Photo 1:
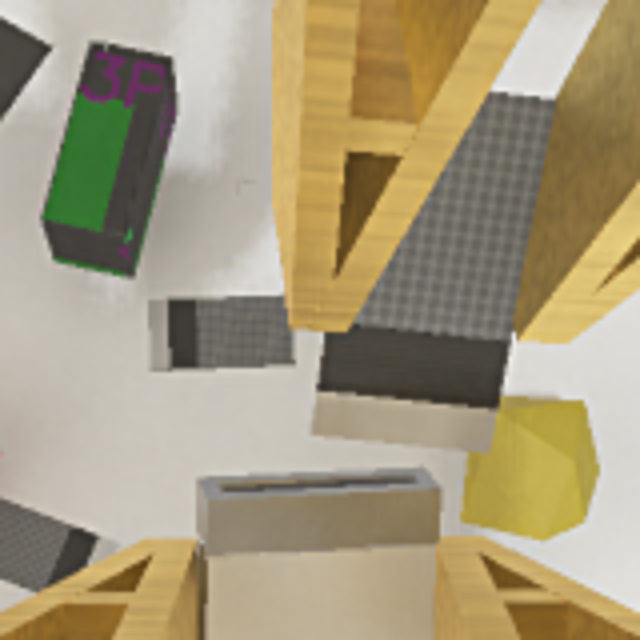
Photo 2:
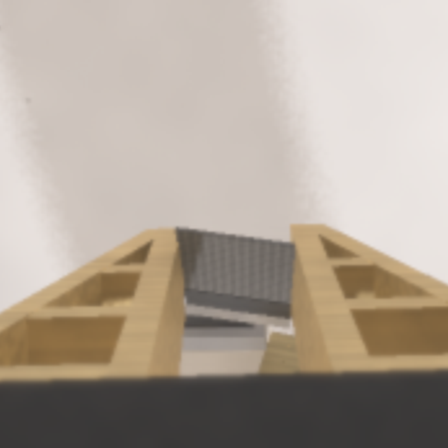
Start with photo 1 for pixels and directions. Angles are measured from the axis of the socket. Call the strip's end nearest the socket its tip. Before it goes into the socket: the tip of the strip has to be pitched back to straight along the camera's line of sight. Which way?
Toward the lens

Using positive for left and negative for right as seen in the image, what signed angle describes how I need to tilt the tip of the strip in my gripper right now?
-6.8°

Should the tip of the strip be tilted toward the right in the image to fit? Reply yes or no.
yes

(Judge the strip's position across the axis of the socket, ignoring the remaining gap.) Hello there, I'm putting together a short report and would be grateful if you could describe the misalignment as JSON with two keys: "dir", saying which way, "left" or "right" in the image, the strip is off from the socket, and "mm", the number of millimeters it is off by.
{"dir": "right", "mm": 6.8}

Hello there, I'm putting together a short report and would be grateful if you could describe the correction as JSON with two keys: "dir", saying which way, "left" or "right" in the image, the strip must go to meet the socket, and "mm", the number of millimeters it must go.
{"dir": "left", "mm": 6.8}

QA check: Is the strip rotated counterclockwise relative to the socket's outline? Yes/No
No

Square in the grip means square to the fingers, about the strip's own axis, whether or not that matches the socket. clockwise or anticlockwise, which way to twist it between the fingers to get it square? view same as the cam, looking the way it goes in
anticlockwise

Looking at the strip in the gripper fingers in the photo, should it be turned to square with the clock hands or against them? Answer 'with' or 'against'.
against

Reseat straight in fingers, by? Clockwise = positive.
-10.5°
